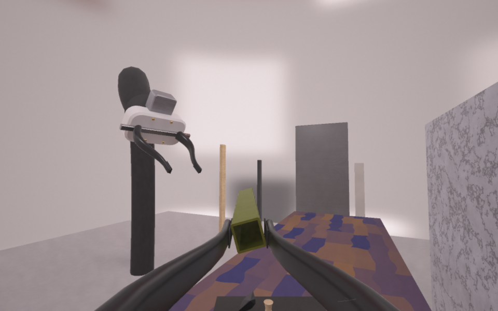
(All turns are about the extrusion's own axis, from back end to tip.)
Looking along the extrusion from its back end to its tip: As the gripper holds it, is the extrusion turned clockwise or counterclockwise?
counterclockwise
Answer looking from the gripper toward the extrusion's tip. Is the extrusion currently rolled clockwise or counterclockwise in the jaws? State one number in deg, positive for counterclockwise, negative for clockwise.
15.2
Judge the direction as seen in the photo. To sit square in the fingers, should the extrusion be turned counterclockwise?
no
